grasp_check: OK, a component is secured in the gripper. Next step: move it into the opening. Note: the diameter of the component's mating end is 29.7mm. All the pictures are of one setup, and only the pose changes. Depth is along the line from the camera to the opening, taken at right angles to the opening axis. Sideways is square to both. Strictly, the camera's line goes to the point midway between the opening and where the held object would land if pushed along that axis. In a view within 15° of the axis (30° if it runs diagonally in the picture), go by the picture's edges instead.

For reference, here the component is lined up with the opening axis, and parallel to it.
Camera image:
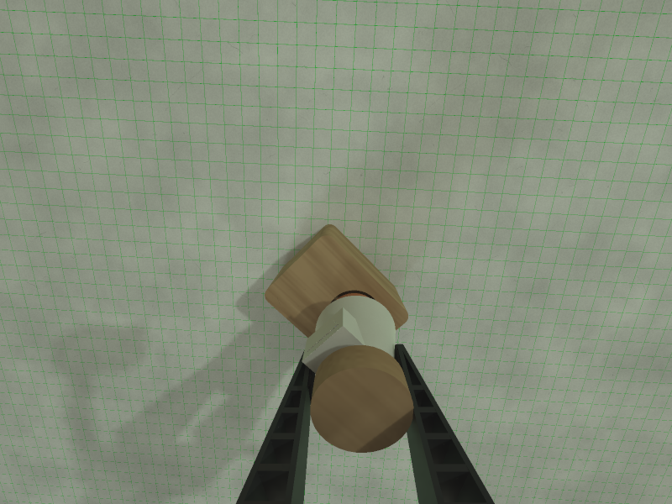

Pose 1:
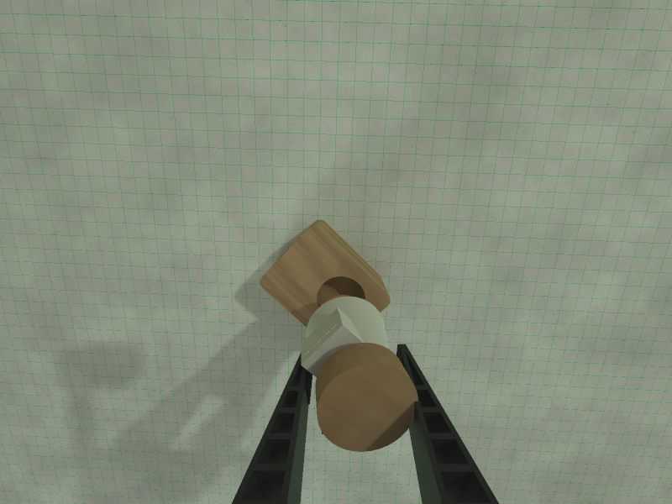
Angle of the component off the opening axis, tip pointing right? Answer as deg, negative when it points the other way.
-8
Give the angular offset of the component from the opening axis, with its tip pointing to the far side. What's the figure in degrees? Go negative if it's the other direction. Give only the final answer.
0
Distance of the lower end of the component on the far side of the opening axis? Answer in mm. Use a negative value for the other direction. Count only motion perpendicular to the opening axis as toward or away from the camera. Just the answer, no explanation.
+3.8
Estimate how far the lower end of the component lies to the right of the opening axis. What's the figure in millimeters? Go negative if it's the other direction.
+0.2
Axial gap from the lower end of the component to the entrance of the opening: 18.1 mm

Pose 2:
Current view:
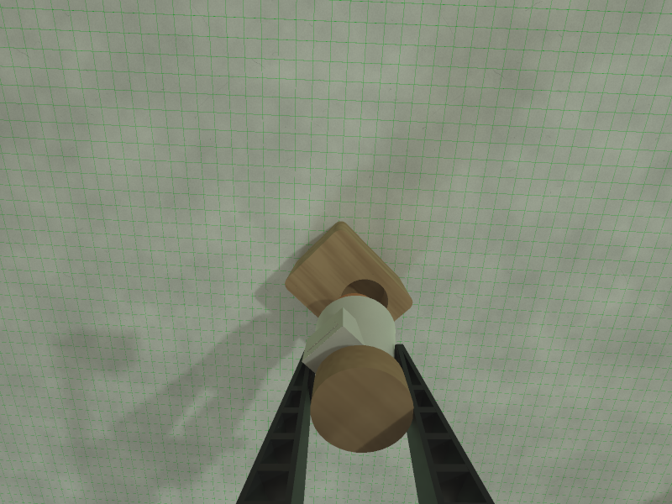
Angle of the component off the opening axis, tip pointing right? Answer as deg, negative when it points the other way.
0
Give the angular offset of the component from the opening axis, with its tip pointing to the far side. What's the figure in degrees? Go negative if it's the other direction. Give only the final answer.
0
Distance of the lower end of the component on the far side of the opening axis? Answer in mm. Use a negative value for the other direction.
-1.8
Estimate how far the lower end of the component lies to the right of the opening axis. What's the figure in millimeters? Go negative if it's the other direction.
-7.4
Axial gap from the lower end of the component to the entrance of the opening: 20.8 mm

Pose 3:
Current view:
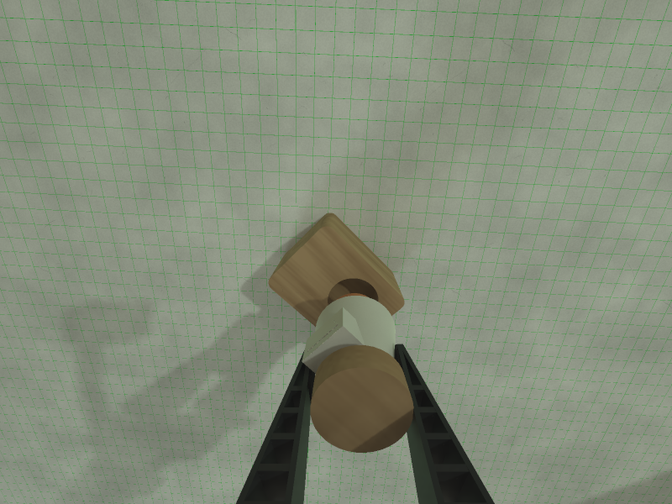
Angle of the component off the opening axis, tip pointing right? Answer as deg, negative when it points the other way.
-1
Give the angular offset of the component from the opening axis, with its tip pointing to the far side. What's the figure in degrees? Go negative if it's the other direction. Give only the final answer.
+5
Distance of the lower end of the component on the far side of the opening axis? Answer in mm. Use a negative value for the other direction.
+3.1
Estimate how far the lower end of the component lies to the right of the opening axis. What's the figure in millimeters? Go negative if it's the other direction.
0.0
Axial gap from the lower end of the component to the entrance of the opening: 11.2 mm

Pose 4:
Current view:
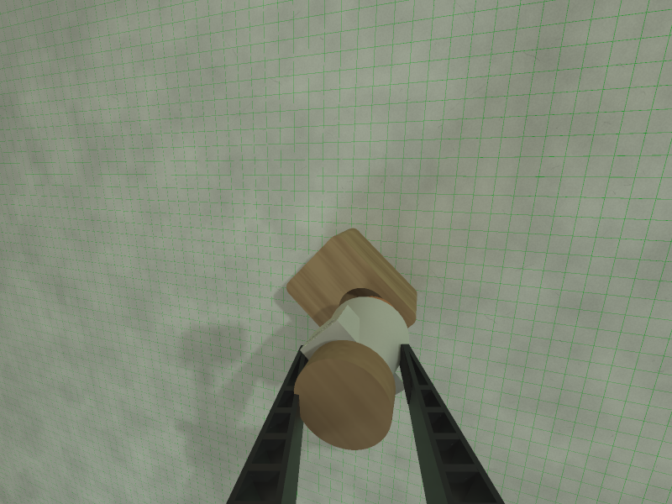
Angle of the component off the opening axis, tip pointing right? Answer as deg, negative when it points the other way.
0
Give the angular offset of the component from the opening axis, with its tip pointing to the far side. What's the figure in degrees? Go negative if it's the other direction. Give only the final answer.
0
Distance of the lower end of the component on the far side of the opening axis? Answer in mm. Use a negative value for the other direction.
-3.4
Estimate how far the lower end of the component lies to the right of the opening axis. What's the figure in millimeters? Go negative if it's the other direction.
+7.6
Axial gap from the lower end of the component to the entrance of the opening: 9.2 mm

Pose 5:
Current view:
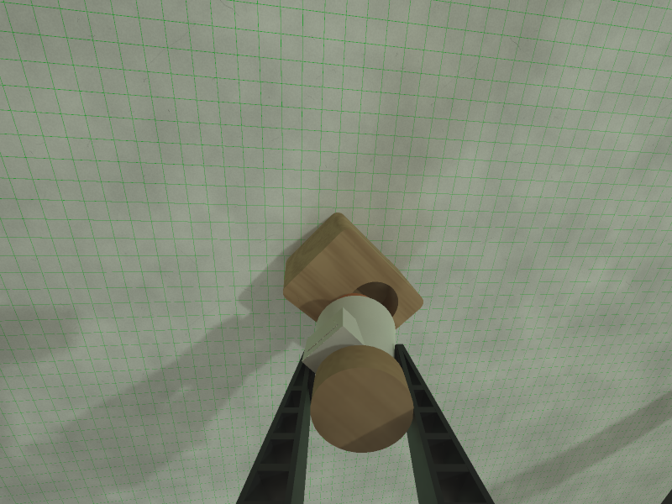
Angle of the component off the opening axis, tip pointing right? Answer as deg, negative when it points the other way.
+6
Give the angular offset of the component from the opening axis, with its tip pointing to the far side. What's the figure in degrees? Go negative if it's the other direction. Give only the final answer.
+9
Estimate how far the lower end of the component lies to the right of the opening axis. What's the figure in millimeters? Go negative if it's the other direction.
-12.6
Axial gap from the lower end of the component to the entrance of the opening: 2.8 mm
